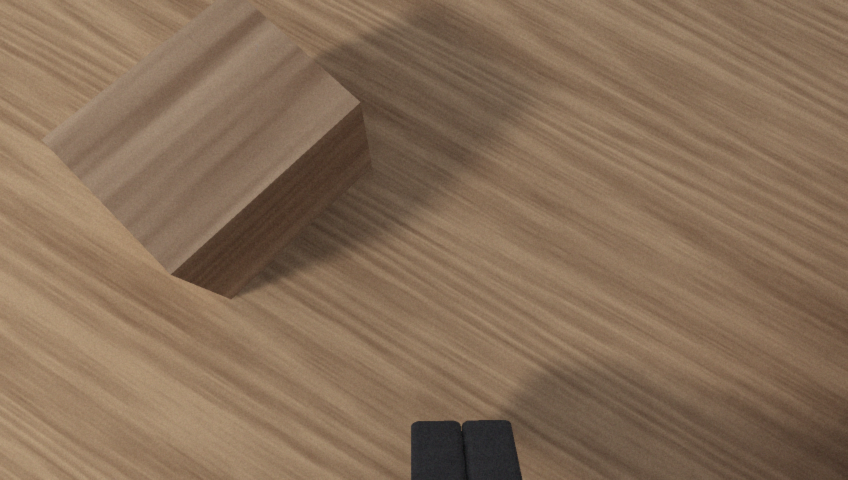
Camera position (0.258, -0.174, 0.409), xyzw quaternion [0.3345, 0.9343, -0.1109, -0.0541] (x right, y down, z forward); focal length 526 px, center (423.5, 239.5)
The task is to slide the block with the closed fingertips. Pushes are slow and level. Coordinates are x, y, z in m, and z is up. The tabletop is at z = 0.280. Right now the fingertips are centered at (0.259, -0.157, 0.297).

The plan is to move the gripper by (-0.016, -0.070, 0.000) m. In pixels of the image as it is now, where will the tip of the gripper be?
(314, 141)

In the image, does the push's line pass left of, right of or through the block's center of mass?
Right of it

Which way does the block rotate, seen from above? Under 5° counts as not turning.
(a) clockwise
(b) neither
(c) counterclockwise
c
